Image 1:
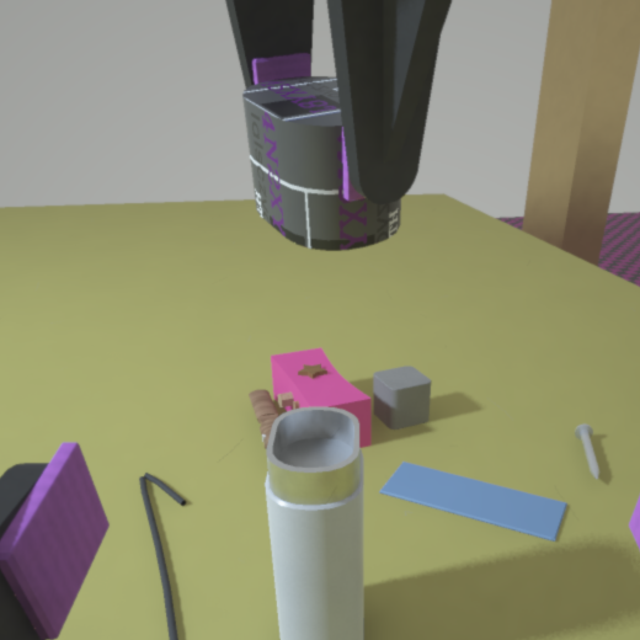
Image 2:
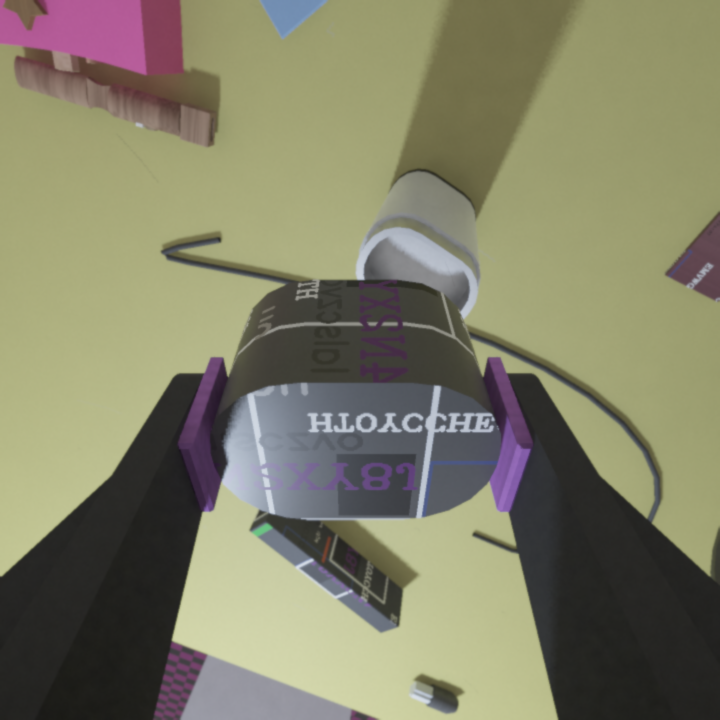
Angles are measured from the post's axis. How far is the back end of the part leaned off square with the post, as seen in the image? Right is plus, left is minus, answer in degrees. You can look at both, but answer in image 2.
12°
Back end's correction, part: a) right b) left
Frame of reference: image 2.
b
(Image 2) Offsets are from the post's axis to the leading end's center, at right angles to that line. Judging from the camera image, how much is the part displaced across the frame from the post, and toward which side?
8.6 mm toward the left
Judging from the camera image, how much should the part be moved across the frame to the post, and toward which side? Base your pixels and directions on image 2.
8.6 mm toward the right
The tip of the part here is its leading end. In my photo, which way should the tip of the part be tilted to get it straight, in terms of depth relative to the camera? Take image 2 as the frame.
Away from the camera
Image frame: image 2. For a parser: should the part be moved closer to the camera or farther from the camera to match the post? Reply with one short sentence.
It should be moved farther from the camera.
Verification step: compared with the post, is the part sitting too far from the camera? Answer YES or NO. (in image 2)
NO
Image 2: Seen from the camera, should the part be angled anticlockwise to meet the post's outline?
No
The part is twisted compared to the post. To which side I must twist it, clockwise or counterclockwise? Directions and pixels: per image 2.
Clockwise
